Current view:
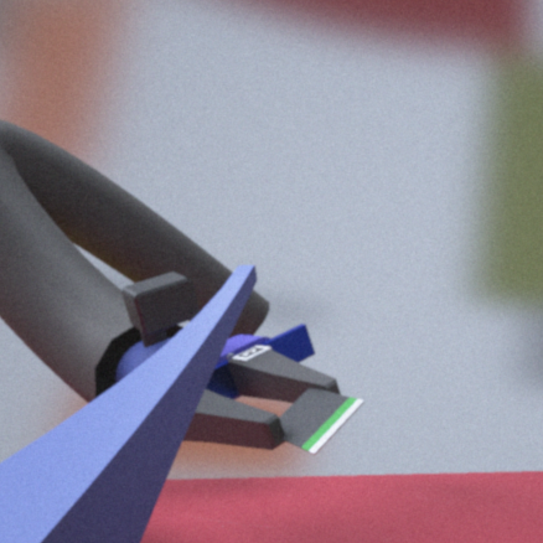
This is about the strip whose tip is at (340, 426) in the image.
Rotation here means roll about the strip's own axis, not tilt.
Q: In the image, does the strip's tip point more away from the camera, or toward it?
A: Toward

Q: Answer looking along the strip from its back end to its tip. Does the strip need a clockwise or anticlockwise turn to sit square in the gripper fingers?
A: Anticlockwise

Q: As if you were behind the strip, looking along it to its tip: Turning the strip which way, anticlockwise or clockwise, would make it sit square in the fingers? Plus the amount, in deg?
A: 16° anticlockwise
